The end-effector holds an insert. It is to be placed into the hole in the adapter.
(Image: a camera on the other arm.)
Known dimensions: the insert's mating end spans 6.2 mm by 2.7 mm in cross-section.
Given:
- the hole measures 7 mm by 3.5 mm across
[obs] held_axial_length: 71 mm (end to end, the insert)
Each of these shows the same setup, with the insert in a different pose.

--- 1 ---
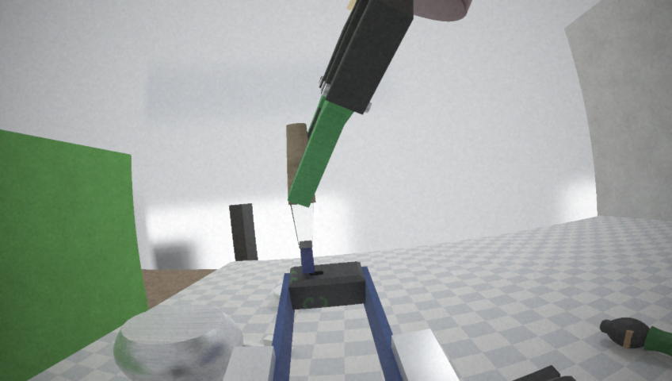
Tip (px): [308, 272]

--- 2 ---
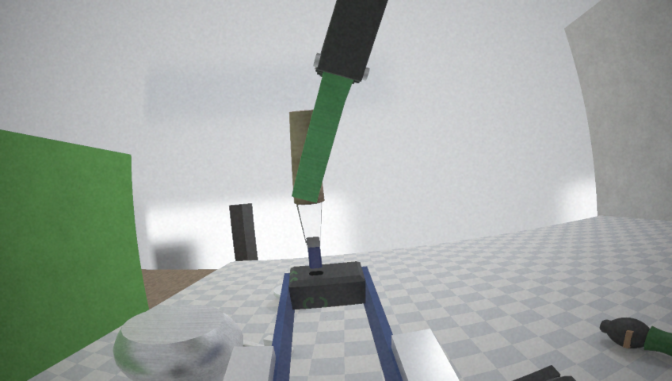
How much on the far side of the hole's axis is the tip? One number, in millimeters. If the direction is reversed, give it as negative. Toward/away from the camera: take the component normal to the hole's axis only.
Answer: -0.3
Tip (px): [315, 266]

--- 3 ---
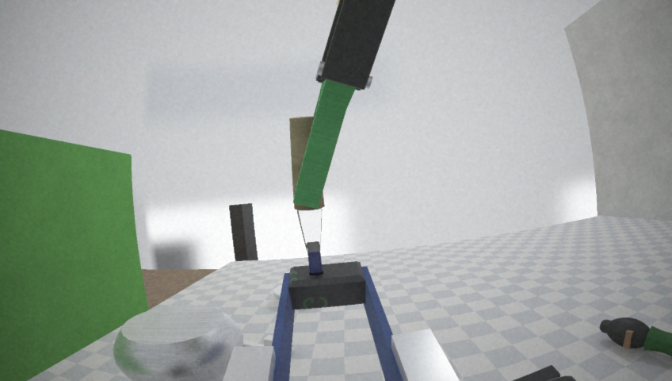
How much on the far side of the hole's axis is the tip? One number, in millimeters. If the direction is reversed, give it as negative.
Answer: 0.0
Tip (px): [315, 271]

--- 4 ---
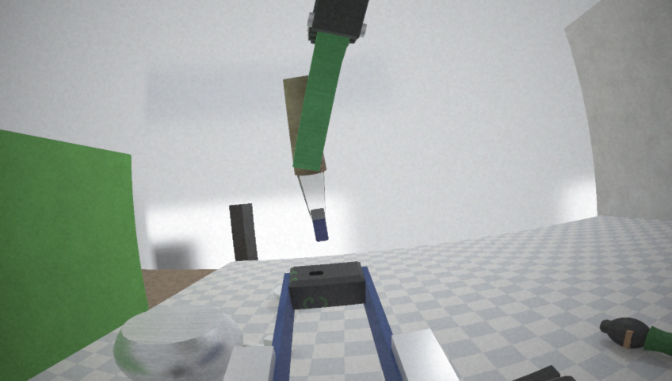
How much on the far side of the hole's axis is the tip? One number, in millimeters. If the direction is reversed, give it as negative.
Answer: 0.2
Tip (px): [322, 240]

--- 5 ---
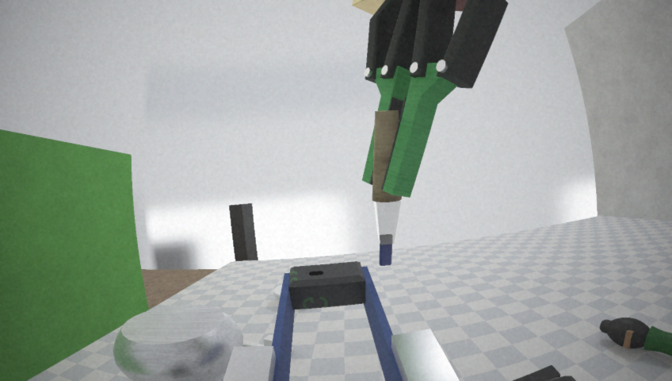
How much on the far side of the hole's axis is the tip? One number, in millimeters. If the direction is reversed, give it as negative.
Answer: 2.6
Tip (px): [385, 264]

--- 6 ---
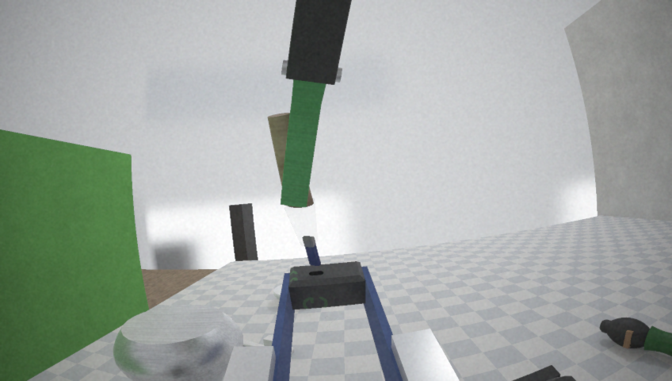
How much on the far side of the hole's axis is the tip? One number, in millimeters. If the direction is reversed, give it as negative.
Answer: 1.8
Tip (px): [315, 263]

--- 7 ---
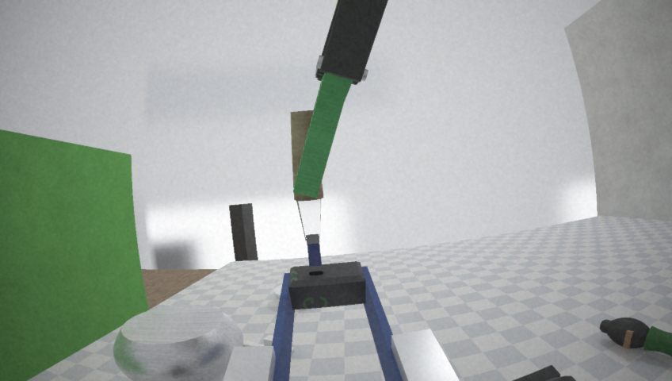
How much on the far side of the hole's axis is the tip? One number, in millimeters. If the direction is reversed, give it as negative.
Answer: 2.2
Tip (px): [315, 264]
